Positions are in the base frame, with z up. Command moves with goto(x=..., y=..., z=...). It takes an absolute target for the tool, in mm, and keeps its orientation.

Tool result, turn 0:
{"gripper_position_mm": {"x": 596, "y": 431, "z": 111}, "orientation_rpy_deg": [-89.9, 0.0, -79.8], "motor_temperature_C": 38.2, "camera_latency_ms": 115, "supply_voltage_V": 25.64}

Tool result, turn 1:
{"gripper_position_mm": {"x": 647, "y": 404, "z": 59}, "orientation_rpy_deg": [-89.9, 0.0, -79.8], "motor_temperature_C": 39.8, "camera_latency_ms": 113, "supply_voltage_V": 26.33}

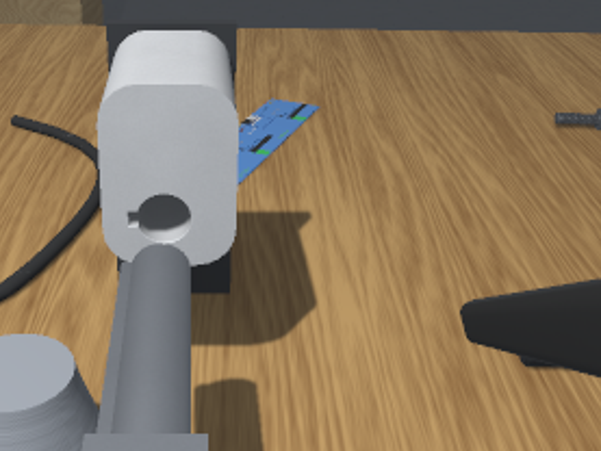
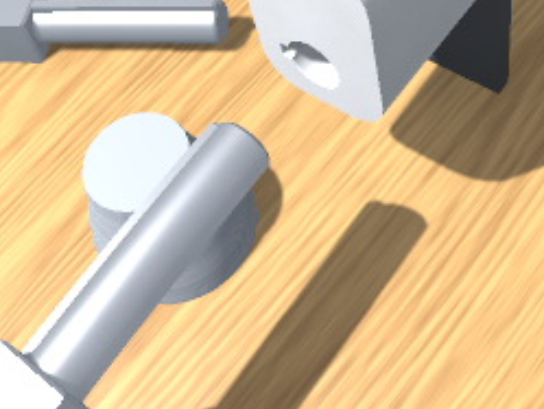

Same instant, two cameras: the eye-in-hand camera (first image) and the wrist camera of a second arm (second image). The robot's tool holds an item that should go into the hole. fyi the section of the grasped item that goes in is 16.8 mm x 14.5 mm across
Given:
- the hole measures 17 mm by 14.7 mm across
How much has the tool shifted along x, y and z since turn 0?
{"x": 51, "y": -27, "z": -52}

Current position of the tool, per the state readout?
{"x": 647, "y": 404, "z": 59}
